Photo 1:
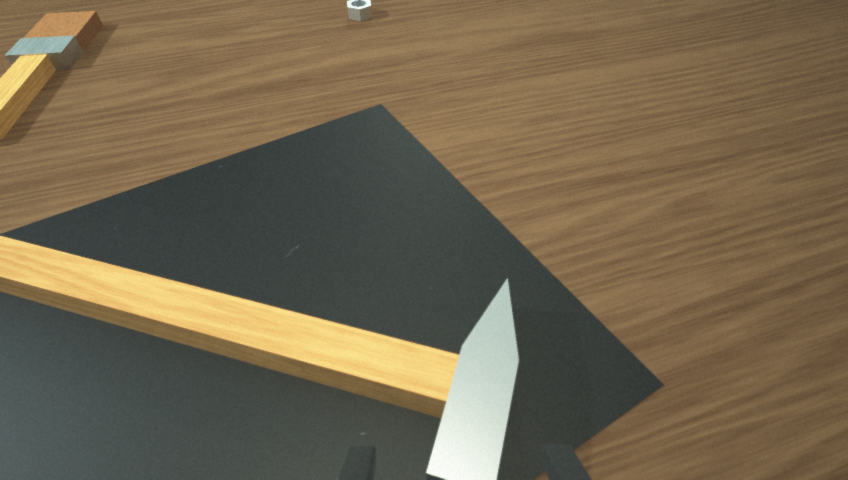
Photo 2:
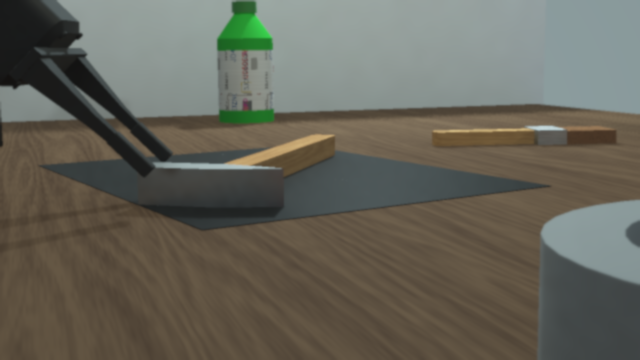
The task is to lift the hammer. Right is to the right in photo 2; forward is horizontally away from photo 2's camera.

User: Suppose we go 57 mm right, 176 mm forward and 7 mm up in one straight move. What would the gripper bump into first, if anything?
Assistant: The hammer
